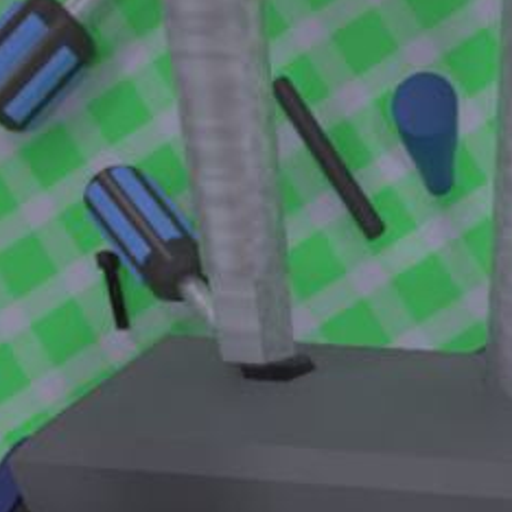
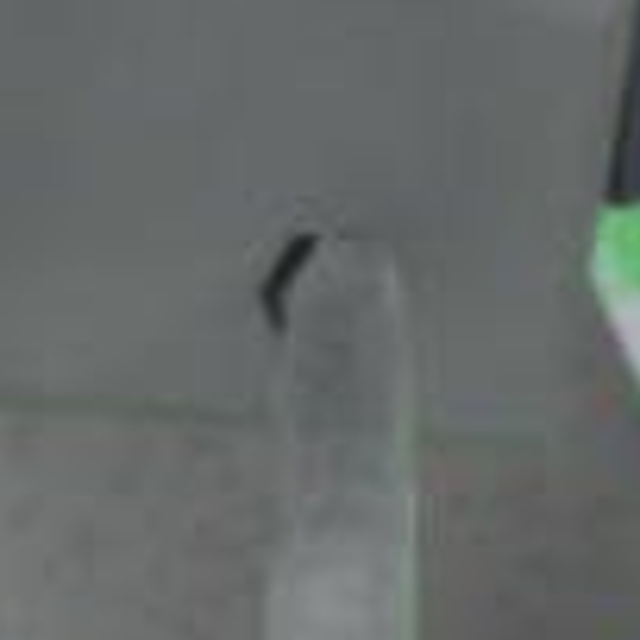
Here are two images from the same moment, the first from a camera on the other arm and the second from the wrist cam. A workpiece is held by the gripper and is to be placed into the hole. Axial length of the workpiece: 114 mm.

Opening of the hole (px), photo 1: (277, 366)
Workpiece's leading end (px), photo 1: (257, 357)
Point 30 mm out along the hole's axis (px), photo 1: (235, 80)
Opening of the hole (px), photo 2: (321, 300)
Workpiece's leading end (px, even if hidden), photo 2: (347, 296)
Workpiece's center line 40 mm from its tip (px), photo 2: (341, 601)
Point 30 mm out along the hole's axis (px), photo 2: (316, 476)
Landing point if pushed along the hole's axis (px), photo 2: (347, 288)
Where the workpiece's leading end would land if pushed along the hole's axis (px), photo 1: (259, 368)

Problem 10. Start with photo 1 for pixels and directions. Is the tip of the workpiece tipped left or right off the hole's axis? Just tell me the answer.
Left

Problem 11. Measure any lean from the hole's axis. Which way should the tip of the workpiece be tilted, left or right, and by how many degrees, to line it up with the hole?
Right, 2 degrees

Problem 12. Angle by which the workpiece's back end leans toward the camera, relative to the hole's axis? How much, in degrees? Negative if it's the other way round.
-5

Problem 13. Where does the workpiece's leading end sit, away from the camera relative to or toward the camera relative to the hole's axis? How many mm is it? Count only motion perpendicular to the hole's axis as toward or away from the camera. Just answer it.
0 mm
